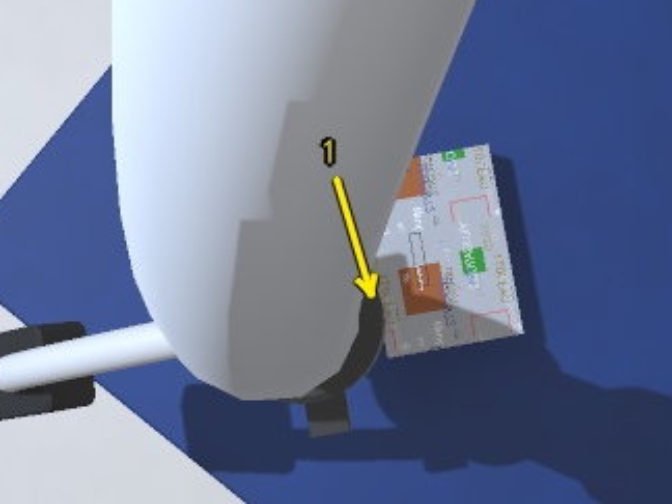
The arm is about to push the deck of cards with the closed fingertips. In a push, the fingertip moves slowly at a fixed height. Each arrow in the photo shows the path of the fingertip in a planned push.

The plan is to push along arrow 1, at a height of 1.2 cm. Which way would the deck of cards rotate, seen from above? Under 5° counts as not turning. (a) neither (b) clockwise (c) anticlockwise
a
